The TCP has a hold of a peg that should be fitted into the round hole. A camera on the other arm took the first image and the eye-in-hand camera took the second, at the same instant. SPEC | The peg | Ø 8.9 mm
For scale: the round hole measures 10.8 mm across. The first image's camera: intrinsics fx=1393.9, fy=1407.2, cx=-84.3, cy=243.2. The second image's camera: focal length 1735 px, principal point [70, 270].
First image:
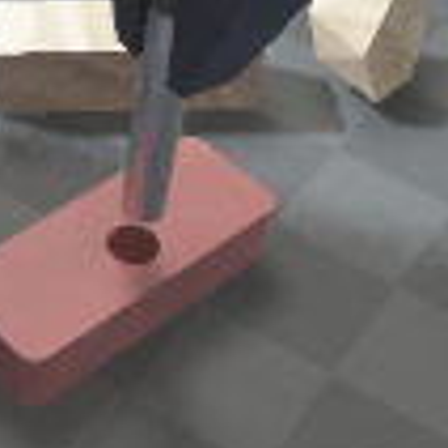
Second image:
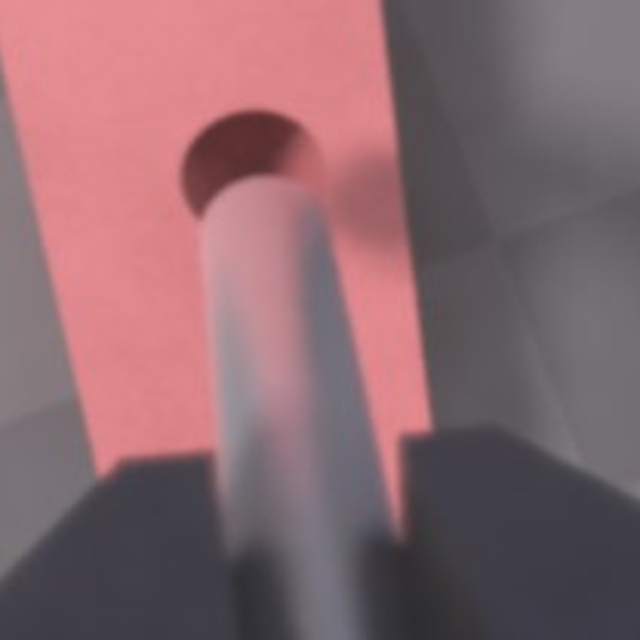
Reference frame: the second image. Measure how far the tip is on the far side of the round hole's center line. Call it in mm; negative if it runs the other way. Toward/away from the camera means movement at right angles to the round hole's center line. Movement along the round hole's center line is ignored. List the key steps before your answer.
The second image: tip at [265, 234], round hole at [252, 176]
The first image: tip at [142, 207], round hole at [132, 244]
Let g be the gap along the axis, d the offset away from the second image's camera, and s the offset to the right in the second image
s ≈ 0.3 mm
In the second image it looks 4.1 mm out along the axis: 0.45 g + 0.89 d = 4.1
In the first image it looks 7.4 mm out along the axis: 0.68 g - 0.56 d - 0.48 s = 7.4
Solving: g = 10.5 mm, d = -0.7 mm
Answer: -0.7
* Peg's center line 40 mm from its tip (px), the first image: [169, 48]
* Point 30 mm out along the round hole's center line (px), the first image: [150, 135]
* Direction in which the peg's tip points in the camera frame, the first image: [0.00, 0.67, 0.74]
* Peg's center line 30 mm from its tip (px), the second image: [305, 499]
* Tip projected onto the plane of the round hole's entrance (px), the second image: [255, 166]
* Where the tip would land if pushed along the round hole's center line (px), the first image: [136, 243]
